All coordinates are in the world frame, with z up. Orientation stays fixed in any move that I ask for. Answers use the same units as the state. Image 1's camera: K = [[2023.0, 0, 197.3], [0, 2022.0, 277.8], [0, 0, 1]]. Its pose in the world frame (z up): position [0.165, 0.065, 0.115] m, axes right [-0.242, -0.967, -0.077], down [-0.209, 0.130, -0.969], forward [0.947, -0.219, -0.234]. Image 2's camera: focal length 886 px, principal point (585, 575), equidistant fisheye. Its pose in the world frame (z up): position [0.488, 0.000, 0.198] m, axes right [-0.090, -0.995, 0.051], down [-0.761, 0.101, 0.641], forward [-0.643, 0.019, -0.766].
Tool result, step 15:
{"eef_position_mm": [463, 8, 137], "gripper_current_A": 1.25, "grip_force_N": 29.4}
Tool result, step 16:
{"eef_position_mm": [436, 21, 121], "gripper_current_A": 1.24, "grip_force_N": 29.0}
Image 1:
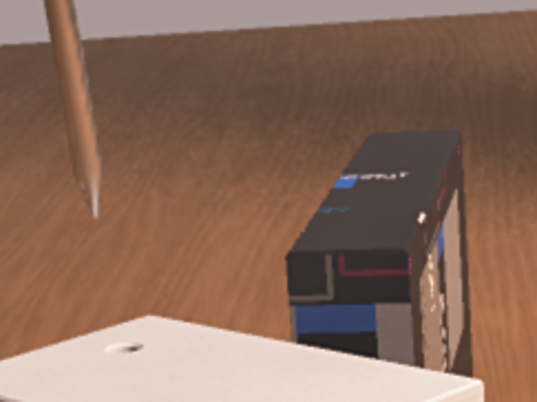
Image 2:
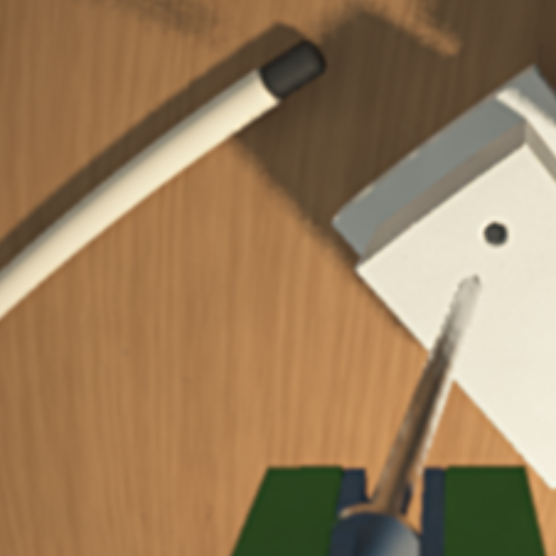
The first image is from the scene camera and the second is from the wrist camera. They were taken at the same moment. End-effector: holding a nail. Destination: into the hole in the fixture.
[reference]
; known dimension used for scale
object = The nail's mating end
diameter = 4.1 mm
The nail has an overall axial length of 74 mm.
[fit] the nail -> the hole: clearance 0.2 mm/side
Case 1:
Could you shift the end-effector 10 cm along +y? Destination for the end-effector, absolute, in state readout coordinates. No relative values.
[436, 121, 121]
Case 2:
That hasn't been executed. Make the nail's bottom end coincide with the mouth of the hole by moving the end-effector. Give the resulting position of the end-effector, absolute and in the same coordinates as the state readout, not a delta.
[437, 19, 102]
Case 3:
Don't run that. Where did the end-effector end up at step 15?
[463, 8, 137]
